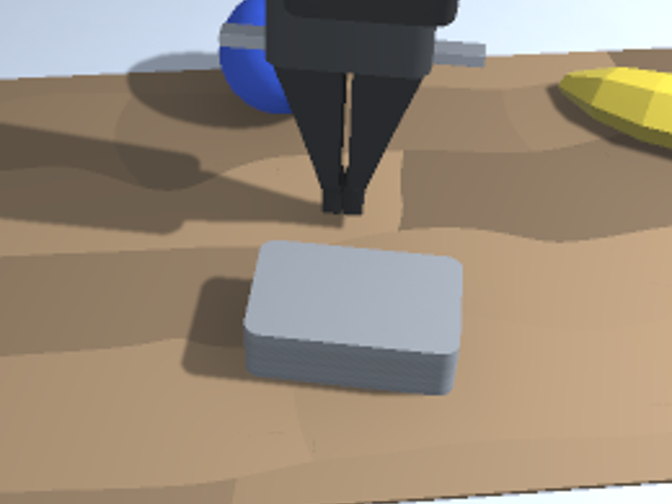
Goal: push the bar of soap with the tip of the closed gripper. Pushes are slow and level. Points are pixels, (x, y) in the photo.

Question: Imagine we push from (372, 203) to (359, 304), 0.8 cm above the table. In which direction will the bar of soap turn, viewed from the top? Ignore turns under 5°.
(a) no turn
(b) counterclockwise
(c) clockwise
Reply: a
